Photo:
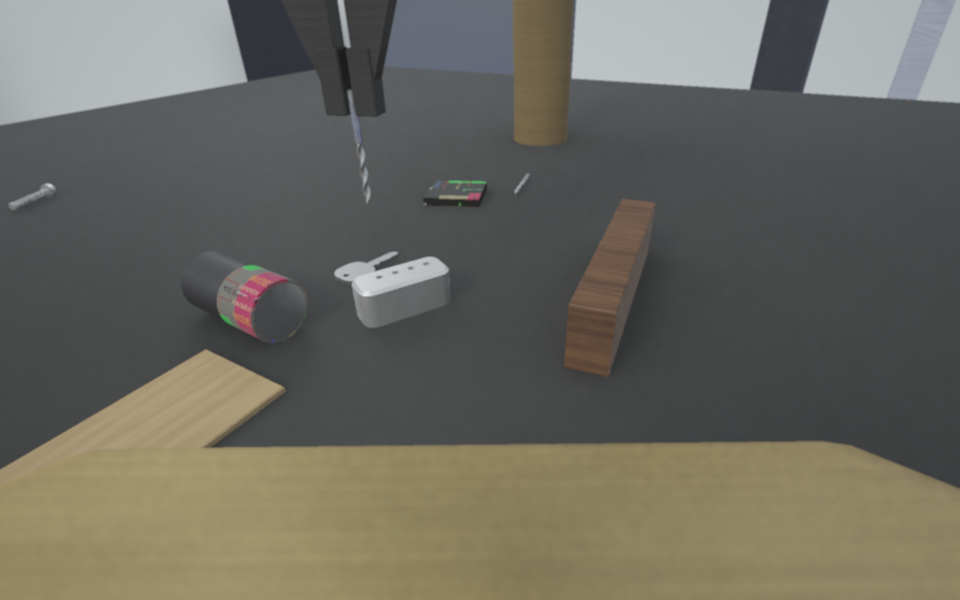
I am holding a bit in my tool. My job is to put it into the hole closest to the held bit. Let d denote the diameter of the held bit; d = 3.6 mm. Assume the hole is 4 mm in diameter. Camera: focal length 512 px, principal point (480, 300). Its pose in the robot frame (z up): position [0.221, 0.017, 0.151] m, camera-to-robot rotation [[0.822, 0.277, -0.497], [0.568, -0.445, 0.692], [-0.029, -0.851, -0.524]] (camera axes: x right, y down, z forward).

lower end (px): (367, 201)
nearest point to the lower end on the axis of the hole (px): (367, 201)
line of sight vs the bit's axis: 70°
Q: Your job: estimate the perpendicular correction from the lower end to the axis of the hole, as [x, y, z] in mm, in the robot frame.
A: [0.0, 0.0, 0.0]
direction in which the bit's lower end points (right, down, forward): [0.03, 0.85, 0.52]
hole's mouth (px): (379, 277)
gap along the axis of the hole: 42.0 mm
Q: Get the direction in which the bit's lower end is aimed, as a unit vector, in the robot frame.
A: [0.00, 0.00, -1.00]
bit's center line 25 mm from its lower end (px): (360, 149)
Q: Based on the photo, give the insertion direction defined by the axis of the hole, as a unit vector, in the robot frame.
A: [0.00, 0.00, -1.00]
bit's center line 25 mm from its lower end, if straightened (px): (360, 149)
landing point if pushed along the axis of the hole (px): (379, 277)
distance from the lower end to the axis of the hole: 0.0 mm
